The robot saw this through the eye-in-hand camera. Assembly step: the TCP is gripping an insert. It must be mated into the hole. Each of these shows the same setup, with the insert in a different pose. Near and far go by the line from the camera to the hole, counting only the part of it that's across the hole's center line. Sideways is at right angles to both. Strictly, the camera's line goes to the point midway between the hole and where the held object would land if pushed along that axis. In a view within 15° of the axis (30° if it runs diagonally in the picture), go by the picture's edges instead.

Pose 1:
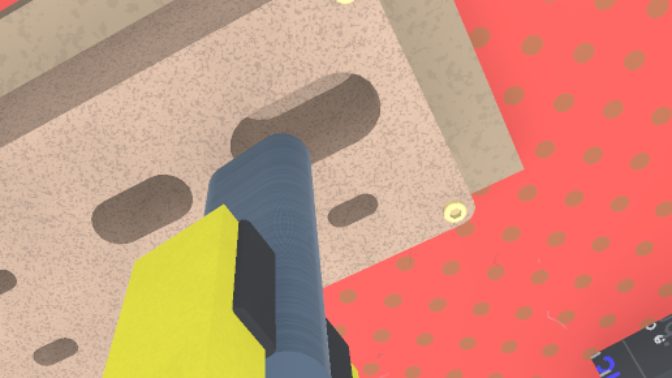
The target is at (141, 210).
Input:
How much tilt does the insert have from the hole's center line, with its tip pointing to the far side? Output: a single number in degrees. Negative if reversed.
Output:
7
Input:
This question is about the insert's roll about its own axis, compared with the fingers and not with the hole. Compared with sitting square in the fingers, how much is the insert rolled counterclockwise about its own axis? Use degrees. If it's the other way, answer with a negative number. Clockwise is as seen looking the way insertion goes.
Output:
0
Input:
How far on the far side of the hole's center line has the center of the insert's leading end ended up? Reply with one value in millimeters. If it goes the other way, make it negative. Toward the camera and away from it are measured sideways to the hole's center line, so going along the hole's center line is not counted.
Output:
-13.7
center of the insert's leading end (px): (258, 175)

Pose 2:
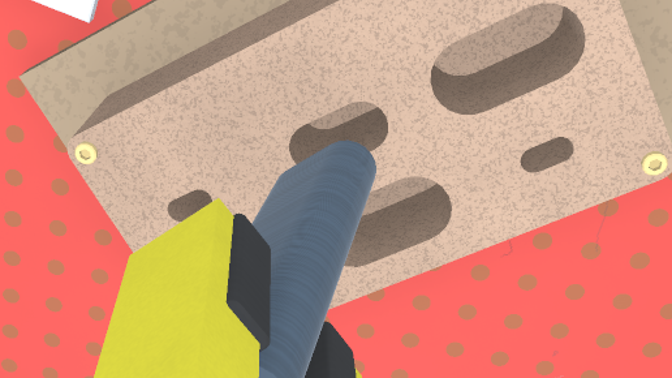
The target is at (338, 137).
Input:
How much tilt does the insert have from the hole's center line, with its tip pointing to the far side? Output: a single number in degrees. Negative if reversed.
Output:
-1
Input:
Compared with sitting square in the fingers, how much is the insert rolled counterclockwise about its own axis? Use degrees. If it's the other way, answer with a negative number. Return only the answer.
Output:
2
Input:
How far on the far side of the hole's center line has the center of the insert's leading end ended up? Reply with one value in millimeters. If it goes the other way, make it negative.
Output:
1.2
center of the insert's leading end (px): (324, 180)

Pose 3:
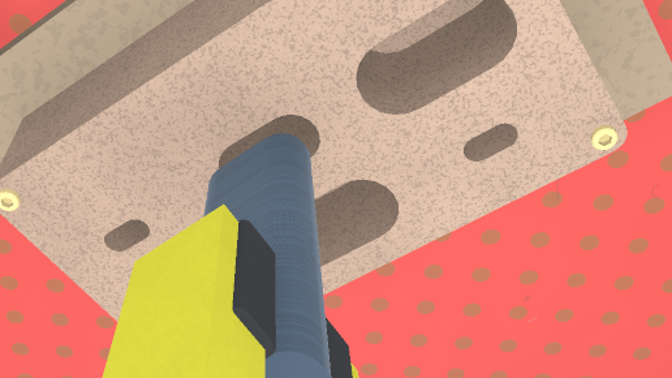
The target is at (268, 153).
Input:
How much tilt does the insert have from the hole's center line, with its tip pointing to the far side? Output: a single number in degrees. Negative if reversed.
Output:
10
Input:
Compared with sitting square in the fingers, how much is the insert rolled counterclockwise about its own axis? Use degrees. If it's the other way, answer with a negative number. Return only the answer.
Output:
0
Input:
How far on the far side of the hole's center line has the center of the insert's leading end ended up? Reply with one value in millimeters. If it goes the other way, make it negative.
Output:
1.3
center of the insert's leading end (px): (258, 175)

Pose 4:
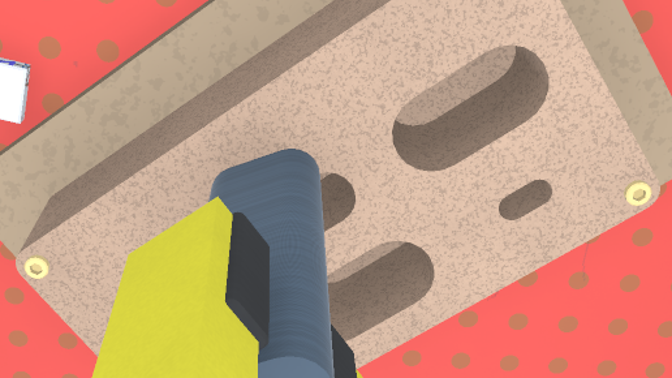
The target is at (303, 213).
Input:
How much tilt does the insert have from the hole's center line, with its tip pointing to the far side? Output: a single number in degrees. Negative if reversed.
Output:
1
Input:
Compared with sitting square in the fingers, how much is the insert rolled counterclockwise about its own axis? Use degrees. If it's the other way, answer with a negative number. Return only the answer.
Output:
-15
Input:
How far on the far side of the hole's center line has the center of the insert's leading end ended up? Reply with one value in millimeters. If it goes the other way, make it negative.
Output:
-8.0
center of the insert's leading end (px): (265, 184)

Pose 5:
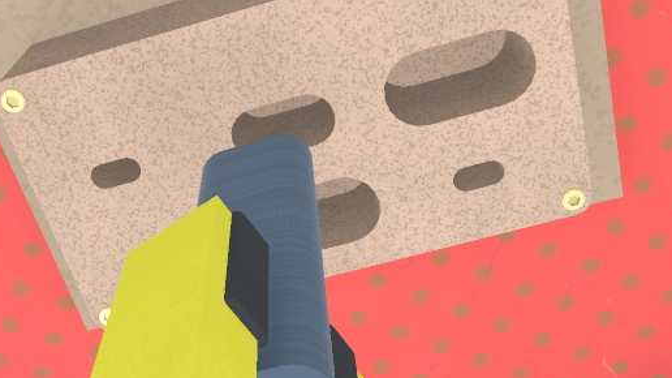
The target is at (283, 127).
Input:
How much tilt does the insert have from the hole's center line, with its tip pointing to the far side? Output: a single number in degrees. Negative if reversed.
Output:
-1
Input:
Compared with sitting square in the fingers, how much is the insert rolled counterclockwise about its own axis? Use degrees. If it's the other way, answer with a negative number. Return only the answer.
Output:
-18
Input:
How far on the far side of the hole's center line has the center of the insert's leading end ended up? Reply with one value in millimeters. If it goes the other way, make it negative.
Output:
2.5
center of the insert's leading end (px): (257, 168)

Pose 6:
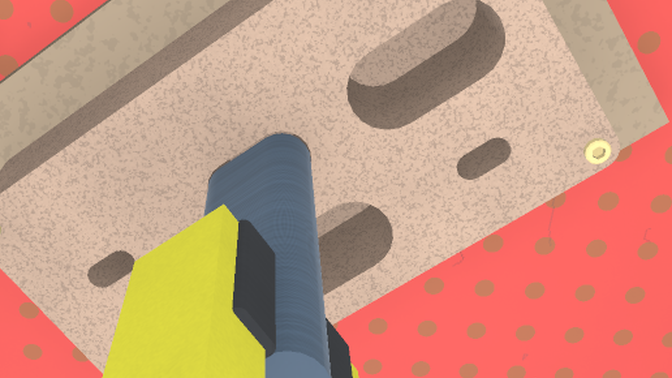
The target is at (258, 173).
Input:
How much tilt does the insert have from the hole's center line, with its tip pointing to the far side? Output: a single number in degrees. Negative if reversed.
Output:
0
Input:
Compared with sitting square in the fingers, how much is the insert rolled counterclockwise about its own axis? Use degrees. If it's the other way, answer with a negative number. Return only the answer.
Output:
0
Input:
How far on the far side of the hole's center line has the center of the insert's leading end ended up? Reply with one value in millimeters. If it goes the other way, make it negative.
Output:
0.0
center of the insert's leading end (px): (258, 175)

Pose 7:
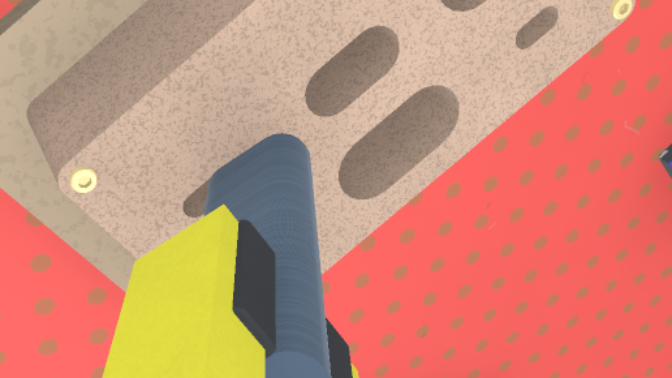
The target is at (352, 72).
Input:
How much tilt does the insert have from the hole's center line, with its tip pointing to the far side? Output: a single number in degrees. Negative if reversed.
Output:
22
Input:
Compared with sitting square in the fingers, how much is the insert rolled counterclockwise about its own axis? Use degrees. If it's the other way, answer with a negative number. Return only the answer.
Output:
0
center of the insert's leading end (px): (258, 175)

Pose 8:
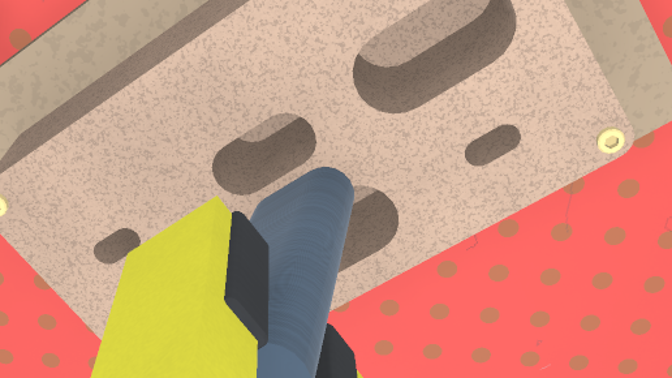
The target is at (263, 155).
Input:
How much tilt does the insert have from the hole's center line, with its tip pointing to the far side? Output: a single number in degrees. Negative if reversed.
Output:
8
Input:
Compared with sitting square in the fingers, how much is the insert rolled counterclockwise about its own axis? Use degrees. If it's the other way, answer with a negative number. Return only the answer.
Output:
0
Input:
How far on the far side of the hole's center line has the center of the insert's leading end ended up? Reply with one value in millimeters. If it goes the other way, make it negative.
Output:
11.7
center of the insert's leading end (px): (302, 207)
